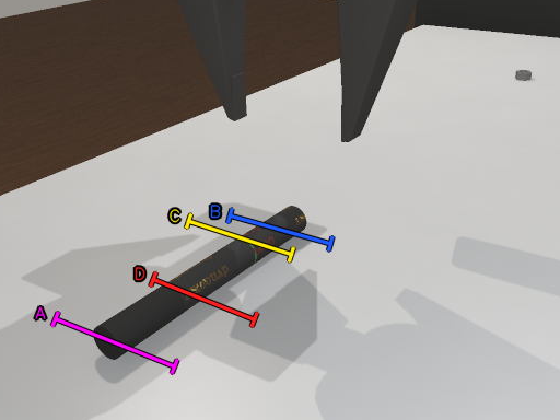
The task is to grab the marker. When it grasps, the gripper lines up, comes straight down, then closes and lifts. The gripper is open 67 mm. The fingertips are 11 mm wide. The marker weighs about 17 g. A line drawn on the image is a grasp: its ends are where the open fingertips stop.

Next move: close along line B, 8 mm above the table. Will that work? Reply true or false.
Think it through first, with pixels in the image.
Open fingertips: (230, 215) and (330, 243)
Way in: clear.
The fingers overlap it by 8 mm from their tips.
Width at the pads: 15 mm
Once gripped, the pads press on it about 5° from head-on.
Weight: about 17 g
Center of mass: (213, 272), 55 mm horizontally from the middle of where it's gripped
The pads can hold that.
Answer: true
